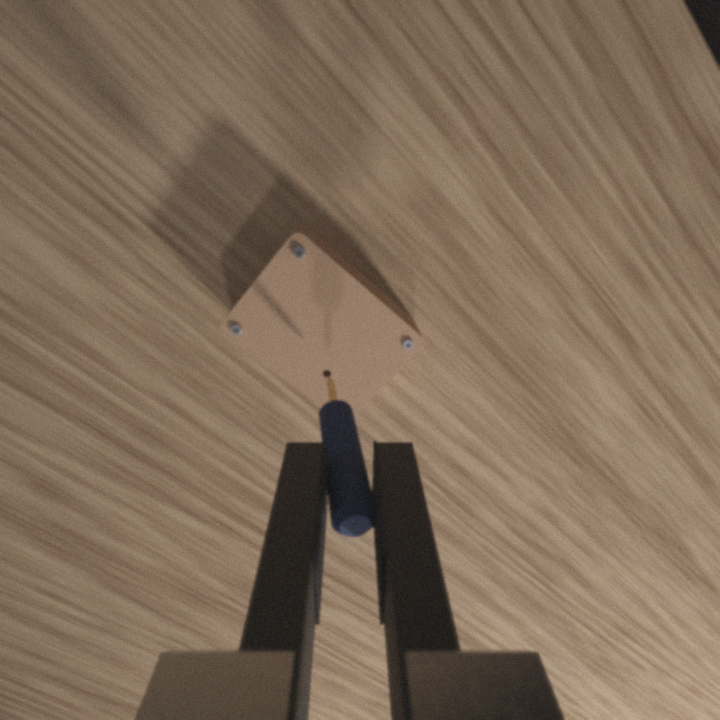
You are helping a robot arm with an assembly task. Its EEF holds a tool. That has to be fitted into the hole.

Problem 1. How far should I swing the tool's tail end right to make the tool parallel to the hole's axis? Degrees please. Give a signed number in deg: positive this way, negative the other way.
-6
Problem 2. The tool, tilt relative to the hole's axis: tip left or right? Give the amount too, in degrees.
Left, 6°
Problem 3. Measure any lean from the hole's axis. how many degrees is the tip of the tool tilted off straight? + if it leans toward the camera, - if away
+4°
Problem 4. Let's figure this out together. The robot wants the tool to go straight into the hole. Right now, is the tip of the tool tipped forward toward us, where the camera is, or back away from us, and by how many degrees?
Forward toward us, 4 degrees.
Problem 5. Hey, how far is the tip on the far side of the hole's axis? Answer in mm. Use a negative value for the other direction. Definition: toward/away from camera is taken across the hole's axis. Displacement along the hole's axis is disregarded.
-3.0
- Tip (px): [329, 376]
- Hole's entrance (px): [326, 373]
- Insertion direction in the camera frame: [-0.03, -0.43, 0.90]
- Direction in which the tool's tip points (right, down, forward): [-0.13, -0.49, 0.86]
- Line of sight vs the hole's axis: 27°
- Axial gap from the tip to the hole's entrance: 8.0 mm
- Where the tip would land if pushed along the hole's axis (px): [329, 367]
